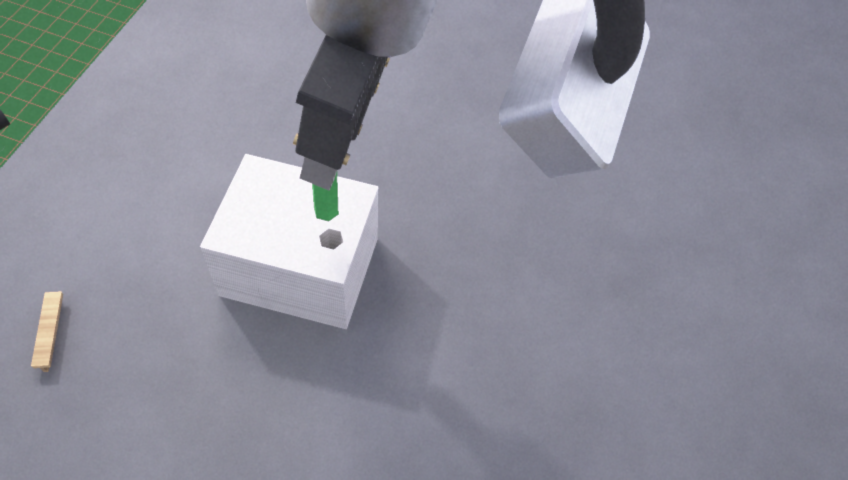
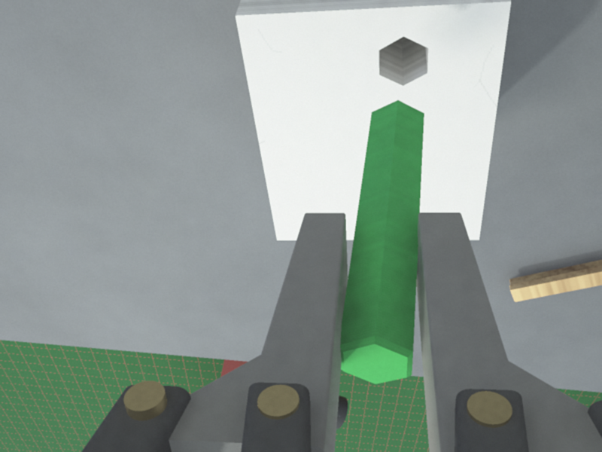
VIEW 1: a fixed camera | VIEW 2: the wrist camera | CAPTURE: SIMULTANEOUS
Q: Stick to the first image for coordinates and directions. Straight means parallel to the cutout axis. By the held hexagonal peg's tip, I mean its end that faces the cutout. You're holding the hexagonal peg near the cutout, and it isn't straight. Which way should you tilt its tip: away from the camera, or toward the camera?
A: away
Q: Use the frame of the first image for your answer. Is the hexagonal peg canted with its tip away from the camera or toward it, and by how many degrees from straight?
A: Tip toward the camera, 4°
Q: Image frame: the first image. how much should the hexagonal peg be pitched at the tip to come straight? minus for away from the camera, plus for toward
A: -4°
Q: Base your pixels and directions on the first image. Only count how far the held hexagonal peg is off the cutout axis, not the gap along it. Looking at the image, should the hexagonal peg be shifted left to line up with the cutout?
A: No
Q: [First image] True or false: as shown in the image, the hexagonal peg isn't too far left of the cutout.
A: False
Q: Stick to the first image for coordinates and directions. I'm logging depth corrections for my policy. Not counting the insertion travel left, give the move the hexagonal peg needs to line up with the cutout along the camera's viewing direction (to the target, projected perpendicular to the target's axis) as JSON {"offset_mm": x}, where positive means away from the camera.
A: {"offset_mm": -2.1}
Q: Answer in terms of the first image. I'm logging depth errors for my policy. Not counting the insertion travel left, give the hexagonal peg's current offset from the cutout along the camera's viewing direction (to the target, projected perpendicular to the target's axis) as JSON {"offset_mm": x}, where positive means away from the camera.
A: {"offset_mm": 2.1}
